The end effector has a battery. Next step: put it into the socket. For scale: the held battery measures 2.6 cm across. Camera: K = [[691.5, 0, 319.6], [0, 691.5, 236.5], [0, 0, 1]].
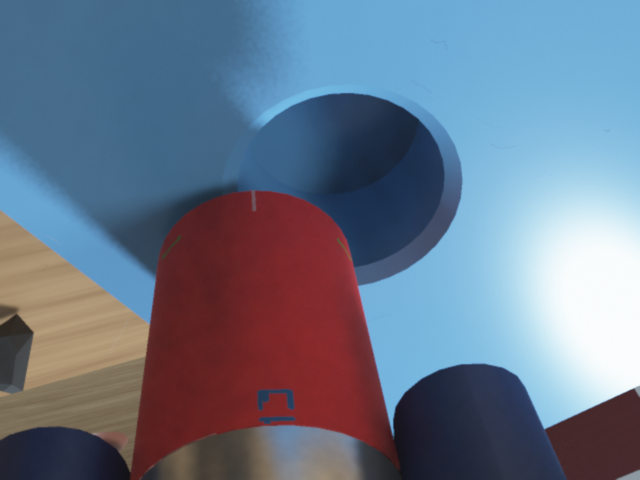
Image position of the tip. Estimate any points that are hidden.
(255, 269)
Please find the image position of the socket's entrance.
(342, 196)
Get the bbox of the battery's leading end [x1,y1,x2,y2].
[158, 189, 350, 338]
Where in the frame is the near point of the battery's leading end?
(247, 189)
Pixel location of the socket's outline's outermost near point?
(342, 100)
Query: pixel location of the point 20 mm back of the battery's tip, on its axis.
(261, 381)
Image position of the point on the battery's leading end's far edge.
(262, 338)
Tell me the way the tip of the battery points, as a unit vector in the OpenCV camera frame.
[-0.11, -0.59, 0.80]
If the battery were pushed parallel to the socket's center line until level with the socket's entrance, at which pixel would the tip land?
(256, 259)
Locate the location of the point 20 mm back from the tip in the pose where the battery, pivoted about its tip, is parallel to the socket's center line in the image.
(252, 382)
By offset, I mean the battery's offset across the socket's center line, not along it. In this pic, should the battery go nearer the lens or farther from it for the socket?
Nearer
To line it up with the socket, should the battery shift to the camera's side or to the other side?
the camera's side
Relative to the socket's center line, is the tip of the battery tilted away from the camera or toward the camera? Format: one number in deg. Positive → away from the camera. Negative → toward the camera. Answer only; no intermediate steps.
0
